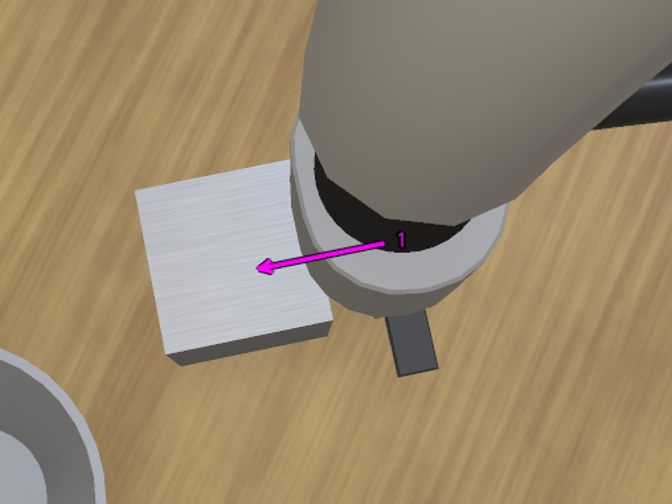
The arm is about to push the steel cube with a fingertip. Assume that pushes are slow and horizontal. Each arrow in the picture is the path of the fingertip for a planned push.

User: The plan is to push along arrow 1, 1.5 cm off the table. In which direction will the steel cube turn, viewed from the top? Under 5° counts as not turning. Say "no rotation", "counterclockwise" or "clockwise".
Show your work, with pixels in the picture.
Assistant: The push goes from (382, 243) to (259, 268).
In the picture, it goes mostly left.
The center of mass is at (236, 267). Projected to the push's height, it's at (238, 273).
The push's line passes through the center of mass.
Pushing left, through the center of mass, slides it with almost no turn.
Answer: no rotation
